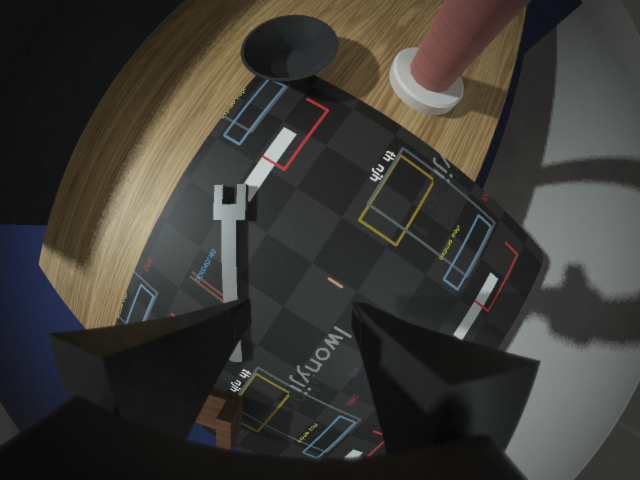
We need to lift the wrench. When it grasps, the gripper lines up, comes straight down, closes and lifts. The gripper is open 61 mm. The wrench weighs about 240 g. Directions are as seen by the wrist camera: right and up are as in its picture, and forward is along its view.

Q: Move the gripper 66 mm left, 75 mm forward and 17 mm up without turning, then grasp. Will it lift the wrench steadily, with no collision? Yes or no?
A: No

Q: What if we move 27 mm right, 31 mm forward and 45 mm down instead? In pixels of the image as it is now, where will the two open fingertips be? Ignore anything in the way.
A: (300, 357) and (379, 356)

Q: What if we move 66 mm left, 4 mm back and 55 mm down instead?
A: (170, 376) and (248, 390)

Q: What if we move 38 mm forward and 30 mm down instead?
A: (266, 334) and (344, 336)

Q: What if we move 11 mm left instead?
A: (234, 310) and (333, 314)

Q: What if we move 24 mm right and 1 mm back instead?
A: (290, 313) and (391, 313)

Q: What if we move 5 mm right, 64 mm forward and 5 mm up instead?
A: (276, 285) and (348, 287)

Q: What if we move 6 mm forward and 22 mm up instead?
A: (252, 274) and (351, 277)

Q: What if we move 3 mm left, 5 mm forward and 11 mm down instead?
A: (248, 326) and (344, 329)
